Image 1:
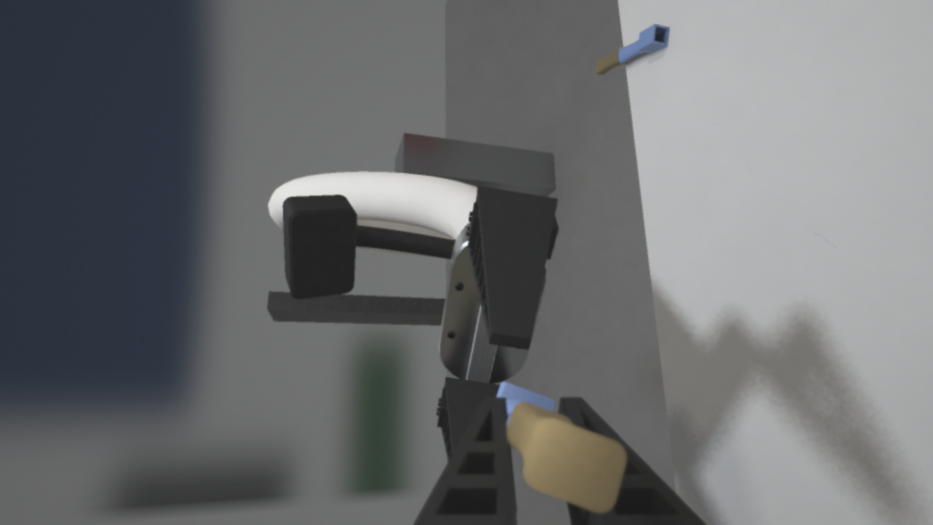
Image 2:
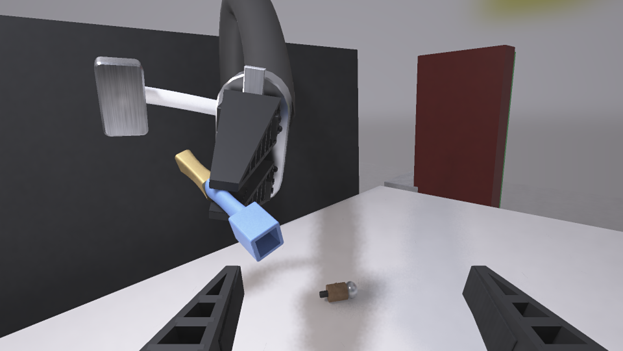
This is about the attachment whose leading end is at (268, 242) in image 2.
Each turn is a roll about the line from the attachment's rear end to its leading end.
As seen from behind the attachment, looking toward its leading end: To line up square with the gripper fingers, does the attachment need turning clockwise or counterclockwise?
counterclockwise
